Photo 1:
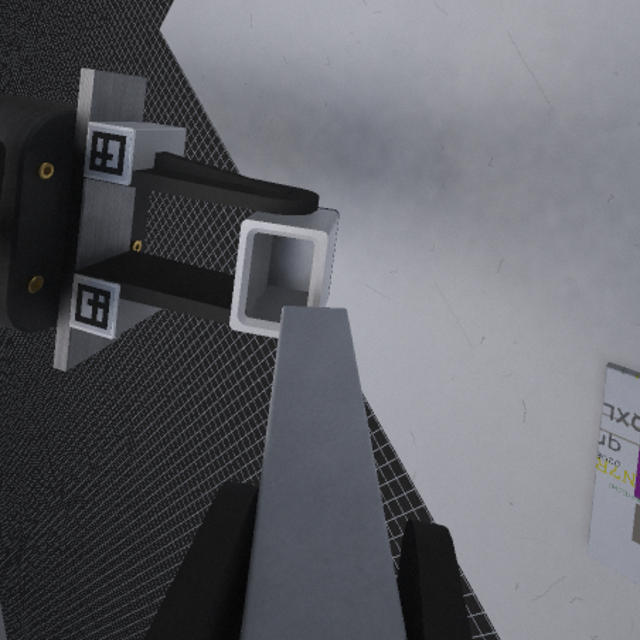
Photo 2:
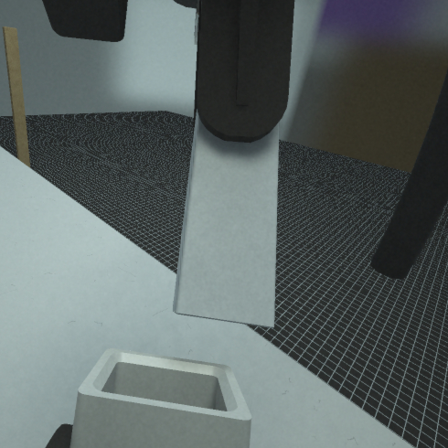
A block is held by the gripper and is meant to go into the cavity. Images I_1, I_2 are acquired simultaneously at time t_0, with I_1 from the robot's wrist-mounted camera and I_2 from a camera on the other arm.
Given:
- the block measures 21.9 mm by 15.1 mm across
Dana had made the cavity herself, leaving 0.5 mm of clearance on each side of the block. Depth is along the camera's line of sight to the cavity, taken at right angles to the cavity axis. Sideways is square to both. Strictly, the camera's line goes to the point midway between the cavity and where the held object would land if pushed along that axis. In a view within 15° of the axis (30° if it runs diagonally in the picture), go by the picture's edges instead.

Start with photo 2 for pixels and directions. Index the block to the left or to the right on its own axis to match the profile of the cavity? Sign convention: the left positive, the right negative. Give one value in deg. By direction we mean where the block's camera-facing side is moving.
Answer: 3

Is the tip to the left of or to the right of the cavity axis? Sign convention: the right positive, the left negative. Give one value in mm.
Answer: 10.1

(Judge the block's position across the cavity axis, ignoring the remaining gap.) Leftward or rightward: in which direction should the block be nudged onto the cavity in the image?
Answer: Leftward

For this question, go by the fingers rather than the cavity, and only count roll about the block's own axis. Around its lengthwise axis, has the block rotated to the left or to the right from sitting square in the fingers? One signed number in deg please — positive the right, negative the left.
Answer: 3

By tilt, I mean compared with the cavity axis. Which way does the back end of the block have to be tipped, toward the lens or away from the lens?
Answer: Toward the lens

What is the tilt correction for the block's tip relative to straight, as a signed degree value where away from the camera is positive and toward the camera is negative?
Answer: +10°

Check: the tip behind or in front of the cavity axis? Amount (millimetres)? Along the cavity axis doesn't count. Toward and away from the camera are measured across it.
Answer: Behind, 12.8 mm

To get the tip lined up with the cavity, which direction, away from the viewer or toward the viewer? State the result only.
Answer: Toward
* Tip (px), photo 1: [311, 351]
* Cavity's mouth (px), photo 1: [278, 281]
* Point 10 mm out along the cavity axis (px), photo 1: [267, 296]
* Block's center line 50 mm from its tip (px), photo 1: [314, 570]
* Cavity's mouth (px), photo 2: [165, 376]
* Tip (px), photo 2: [218, 319]
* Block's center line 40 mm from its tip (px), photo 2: [229, 169]
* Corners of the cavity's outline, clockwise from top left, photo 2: [118, 354], [217, 369], [229, 407], [99, 386]
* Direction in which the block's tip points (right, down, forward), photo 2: [-0.14, 0.95, -0.29]
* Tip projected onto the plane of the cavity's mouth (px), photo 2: [214, 362]
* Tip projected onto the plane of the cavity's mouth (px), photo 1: [318, 331]
